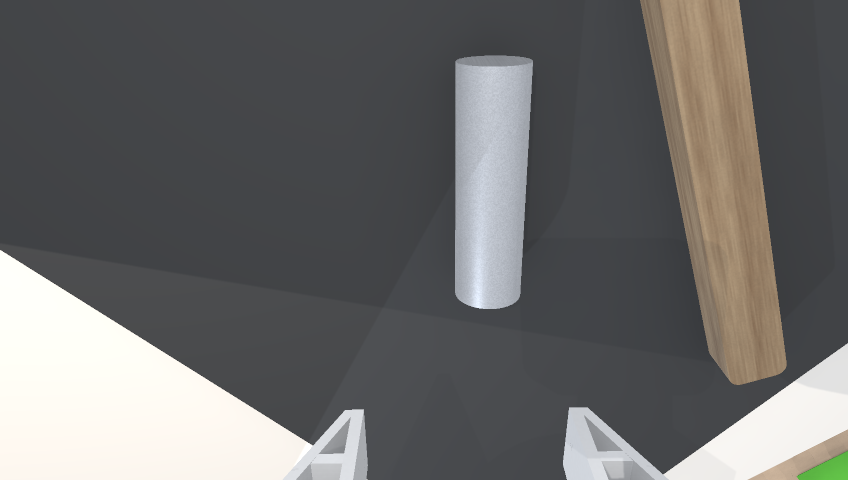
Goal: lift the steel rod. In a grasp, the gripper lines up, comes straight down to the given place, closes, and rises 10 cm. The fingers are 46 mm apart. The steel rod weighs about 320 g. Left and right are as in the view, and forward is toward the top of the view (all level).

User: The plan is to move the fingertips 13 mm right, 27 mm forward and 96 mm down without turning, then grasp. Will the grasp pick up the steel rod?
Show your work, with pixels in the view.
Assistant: Open fingertips: (423, 186) and (551, 184)
Their height above the table: 10 mm
Way in: clear.
The fingers overlap it by 15 mm from their tips.
Width at the pads: 24 mm
Once gripped, the pads press on it head-on.
Weight: about 320 g
Center of mass: (490, 186), 0 mm horizontally from the middle of where it's gripped
The pads can hold that.
Answer: Yes
